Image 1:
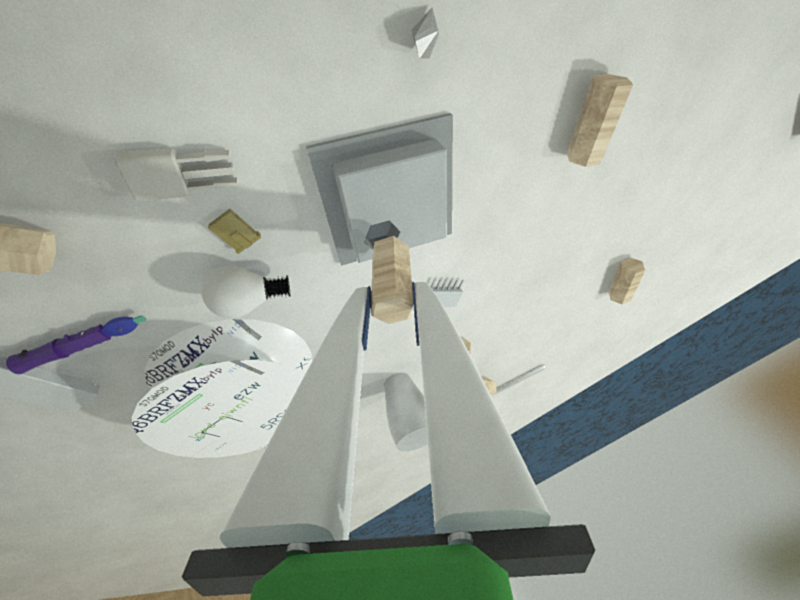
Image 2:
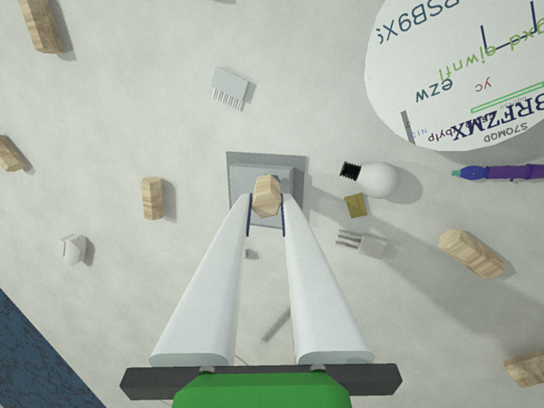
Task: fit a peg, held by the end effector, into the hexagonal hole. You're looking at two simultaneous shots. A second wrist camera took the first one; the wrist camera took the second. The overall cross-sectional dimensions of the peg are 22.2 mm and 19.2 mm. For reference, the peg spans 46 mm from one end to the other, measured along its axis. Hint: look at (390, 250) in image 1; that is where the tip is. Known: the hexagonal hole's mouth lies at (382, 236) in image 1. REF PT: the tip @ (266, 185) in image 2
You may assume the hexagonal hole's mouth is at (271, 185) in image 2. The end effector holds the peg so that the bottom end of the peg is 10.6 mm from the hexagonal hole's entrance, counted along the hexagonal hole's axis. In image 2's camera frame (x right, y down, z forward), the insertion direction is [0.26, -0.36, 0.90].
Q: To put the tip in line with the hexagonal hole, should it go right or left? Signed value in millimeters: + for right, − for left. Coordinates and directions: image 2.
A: 1.3

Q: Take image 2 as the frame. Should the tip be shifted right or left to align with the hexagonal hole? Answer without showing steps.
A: Right
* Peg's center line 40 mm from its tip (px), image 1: (391, 302)

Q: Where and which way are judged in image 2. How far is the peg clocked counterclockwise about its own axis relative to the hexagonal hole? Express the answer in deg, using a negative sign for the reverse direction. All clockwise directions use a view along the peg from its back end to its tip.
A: 14

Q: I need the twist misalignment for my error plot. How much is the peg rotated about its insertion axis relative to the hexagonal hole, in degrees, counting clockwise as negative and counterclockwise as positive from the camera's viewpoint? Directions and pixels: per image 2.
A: 14°
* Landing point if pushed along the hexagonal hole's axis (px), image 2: (270, 182)

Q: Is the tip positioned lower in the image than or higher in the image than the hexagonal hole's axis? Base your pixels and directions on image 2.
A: Higher

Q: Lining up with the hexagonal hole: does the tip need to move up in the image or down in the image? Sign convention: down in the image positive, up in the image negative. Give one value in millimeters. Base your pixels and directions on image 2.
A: 2.6
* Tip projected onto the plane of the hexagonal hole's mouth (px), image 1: (385, 239)
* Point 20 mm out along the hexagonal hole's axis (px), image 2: (264, 192)
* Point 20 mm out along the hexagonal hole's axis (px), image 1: (392, 257)

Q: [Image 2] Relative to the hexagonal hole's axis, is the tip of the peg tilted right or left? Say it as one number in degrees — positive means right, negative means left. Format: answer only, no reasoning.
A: -17
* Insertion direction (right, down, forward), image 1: [-0.32, -0.67, 0.67]

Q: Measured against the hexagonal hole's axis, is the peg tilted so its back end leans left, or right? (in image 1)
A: Left

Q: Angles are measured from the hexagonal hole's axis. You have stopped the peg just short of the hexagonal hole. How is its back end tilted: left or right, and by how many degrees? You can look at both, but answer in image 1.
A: Left, 16°
